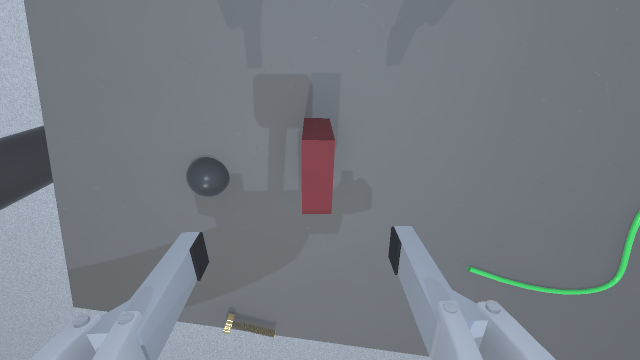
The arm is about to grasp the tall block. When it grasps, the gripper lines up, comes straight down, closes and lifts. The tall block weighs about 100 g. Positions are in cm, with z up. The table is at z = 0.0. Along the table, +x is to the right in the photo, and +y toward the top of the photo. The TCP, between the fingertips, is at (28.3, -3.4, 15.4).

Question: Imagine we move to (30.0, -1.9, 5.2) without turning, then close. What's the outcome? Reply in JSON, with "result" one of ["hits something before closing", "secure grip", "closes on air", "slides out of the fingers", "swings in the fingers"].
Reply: {"result": "secure grip"}

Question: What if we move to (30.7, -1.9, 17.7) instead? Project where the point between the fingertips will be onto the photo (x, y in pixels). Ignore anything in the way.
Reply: (348, 248)

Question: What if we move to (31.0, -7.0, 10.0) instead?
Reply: (338, 238)

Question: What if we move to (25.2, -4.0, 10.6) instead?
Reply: (256, 208)

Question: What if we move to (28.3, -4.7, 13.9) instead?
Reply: (300, 246)
